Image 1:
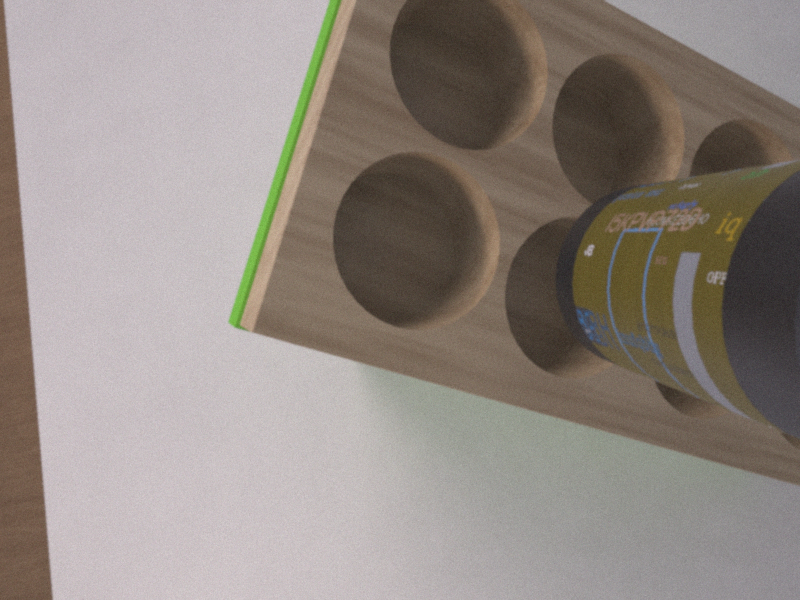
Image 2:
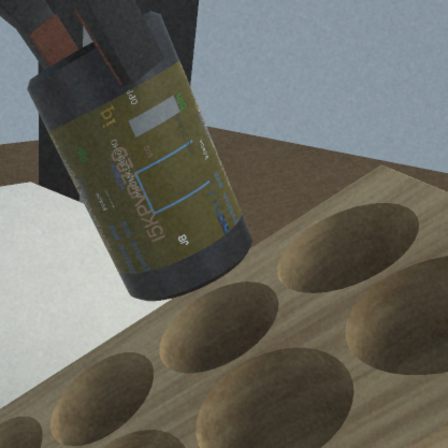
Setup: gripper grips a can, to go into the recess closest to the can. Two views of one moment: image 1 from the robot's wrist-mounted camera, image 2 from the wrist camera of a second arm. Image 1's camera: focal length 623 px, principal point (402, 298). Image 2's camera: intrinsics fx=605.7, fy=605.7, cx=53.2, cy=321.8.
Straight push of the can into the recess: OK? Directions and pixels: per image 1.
Not yet. Tilt the can's back end 4.7° toward the top of the picture and 10.0° further from the camera, pivoting on its leading end. Shift the can 6 mm toward the bottom of the picture and 2 mm further from the camera. Then slide it straight in.

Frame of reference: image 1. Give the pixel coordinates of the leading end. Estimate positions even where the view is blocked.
(637, 276)

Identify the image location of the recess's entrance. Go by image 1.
(577, 297)

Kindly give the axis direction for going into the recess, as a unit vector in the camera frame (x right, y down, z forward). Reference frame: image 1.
[-0.32, -0.01, 0.95]

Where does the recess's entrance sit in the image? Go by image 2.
(215, 325)

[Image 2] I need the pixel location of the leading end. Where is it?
(190, 269)

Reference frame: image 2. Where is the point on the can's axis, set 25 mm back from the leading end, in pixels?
(161, 206)

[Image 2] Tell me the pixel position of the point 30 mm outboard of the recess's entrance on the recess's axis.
(177, 266)

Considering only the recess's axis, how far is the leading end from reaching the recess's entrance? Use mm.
29 mm

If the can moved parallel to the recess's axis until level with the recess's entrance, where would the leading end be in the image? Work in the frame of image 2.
(227, 326)

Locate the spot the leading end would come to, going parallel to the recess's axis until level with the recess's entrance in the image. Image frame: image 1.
(572, 278)

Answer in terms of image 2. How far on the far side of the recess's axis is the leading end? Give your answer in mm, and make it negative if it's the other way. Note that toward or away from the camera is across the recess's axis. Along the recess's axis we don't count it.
-5
